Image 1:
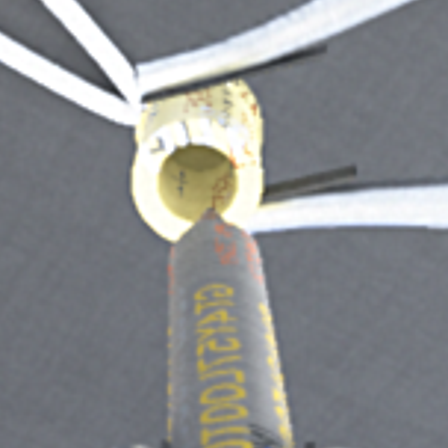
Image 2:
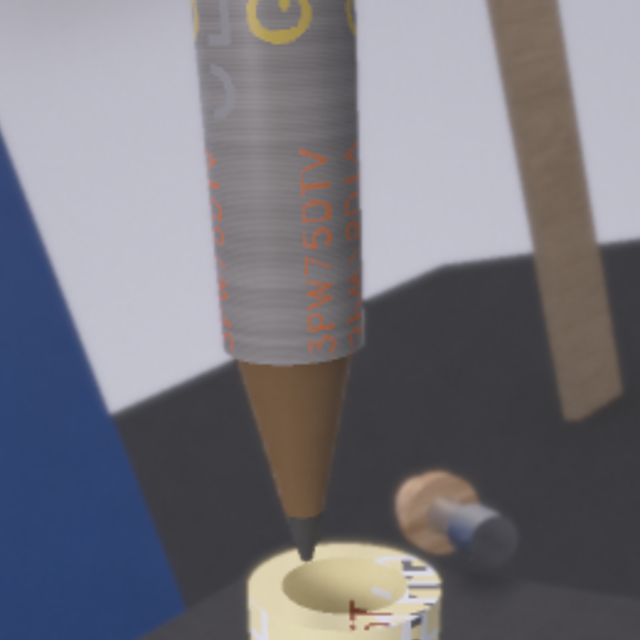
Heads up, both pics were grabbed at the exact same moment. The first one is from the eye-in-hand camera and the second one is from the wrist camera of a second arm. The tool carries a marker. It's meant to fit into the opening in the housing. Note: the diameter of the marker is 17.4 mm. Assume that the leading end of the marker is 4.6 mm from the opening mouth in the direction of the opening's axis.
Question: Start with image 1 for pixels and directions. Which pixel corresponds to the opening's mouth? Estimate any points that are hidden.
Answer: (197, 183)

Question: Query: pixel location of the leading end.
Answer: (210, 210)

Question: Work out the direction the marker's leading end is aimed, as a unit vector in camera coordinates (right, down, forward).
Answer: [-0.05, -0.46, 0.89]

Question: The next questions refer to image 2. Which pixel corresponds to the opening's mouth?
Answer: (344, 584)

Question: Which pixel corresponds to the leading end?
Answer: (306, 559)

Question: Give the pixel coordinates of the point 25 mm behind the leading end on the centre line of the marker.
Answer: (296, 380)

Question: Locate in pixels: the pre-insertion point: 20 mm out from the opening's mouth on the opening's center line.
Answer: (344, 448)

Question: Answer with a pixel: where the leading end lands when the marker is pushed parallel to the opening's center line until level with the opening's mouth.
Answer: (307, 588)

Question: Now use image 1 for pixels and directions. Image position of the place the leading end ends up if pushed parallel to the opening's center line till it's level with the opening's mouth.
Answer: (210, 204)

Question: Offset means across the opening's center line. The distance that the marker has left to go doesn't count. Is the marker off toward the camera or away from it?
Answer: away

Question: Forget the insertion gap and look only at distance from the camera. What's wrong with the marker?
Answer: Too far from the camera.

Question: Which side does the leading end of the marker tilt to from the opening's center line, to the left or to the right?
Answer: left

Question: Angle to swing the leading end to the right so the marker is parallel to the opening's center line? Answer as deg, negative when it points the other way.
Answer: 2

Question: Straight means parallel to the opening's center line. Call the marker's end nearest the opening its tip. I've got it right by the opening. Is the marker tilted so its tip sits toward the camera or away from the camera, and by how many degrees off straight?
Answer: Tip toward the camera, 2°

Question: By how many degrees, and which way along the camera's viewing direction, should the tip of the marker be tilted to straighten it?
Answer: 2° away from the camera

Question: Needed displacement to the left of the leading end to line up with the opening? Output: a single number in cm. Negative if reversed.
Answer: 0.28

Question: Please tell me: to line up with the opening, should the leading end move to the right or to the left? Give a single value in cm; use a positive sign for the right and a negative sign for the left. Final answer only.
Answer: -0.28
